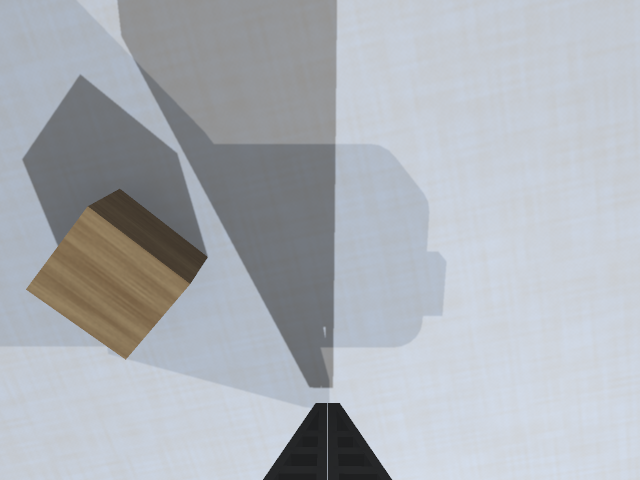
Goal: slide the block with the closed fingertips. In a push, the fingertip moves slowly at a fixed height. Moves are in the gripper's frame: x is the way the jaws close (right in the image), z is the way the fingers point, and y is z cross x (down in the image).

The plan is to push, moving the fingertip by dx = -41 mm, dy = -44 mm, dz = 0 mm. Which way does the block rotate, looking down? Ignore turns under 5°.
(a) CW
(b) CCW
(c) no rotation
b

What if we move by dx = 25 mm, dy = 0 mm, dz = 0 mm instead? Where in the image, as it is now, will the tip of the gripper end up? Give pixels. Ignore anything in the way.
[423, 417]
